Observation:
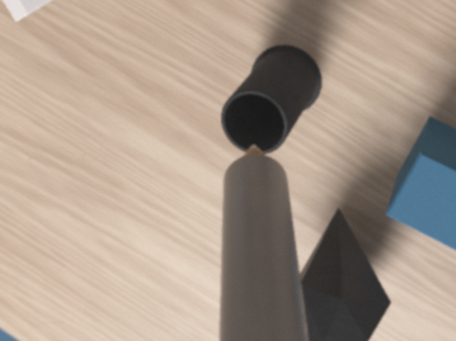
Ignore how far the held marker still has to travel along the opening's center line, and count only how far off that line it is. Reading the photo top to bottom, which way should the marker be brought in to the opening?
Toward the top

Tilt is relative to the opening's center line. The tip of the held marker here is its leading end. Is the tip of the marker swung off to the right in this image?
No.

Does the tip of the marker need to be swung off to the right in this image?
Yes.

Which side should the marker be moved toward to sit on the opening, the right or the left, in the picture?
left

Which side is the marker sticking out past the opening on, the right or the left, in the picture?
right
